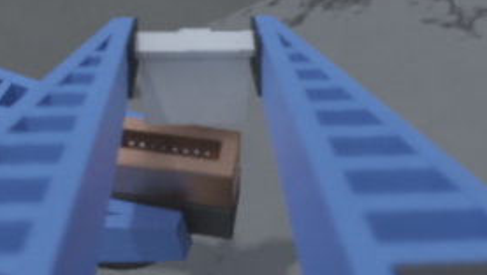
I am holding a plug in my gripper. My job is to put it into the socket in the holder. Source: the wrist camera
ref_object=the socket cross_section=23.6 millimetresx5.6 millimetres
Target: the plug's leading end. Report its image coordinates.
(194, 115)

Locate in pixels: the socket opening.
(168, 144)

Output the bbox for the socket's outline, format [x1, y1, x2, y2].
[114, 127, 222, 161]

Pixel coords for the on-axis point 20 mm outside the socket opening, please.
(165, 79)

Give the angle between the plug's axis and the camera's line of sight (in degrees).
40.2 degrees

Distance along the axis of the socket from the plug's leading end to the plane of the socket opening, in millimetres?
2.9 mm

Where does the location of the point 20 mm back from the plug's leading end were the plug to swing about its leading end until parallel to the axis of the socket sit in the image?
(193, 50)

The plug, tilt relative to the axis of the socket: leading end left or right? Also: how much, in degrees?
left, 0.6 degrees

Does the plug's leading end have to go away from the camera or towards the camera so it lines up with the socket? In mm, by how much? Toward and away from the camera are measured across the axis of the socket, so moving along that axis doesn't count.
towards, 5.2 mm

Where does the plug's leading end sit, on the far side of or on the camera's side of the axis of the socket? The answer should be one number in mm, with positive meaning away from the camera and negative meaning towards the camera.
5.2

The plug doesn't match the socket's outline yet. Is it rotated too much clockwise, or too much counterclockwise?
It's rotated too much counterclockwise.

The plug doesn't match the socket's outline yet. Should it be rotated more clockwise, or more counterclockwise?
It should be rotated more clockwise.
